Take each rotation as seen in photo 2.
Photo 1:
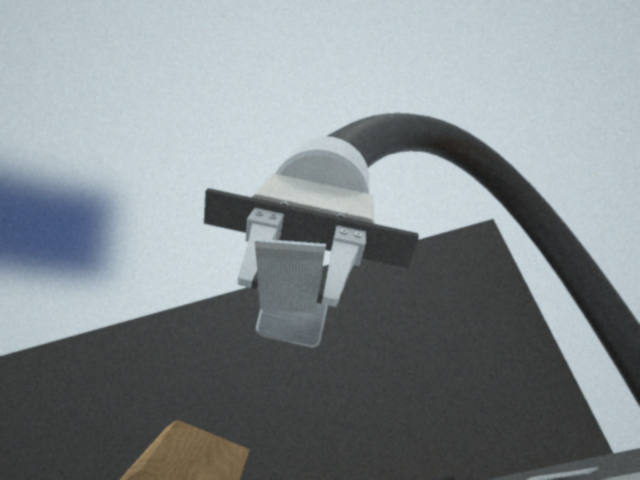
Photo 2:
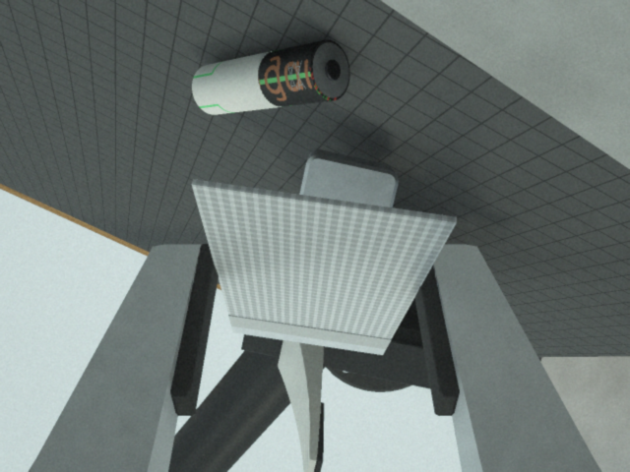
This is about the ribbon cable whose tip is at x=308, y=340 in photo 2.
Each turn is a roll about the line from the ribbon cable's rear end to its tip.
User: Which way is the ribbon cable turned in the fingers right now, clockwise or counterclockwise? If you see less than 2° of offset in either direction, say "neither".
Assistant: Clockwise

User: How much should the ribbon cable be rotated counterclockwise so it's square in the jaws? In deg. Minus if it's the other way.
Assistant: 8
